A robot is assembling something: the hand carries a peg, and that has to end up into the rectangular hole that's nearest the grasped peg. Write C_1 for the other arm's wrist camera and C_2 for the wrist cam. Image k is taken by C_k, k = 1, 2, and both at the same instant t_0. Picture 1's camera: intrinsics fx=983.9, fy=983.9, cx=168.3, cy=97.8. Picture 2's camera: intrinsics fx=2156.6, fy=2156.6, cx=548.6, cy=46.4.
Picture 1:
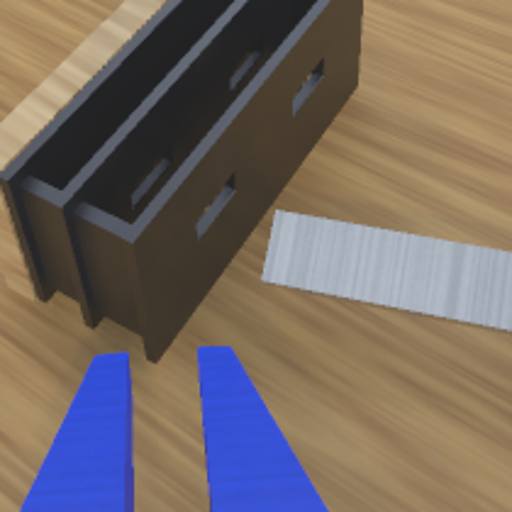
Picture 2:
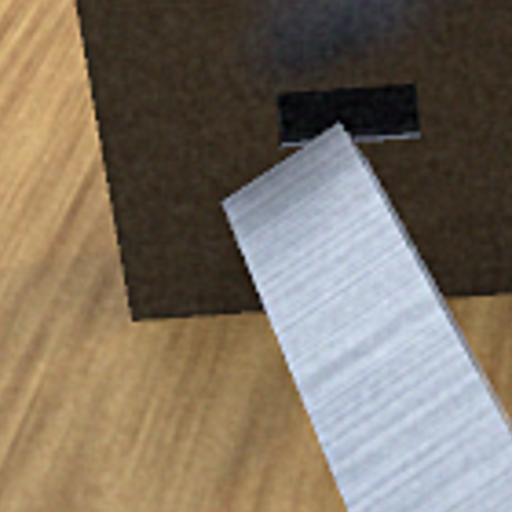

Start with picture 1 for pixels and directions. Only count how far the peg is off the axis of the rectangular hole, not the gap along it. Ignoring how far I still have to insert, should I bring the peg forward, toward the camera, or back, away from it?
I should bring it back.
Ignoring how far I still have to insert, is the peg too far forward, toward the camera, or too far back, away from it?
It's too far forward.
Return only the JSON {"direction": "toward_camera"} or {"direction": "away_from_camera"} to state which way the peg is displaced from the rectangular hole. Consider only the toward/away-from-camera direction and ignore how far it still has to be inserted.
{"direction": "toward_camera"}
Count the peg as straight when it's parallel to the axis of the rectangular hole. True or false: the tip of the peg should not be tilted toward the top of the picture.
False
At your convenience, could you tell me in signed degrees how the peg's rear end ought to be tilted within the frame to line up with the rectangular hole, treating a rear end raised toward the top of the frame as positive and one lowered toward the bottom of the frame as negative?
-14°
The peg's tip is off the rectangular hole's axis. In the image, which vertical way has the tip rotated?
Down
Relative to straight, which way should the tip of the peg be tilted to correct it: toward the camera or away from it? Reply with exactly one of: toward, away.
away
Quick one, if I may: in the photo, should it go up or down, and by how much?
Up, 3.0 mm
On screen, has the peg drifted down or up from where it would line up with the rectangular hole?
Down
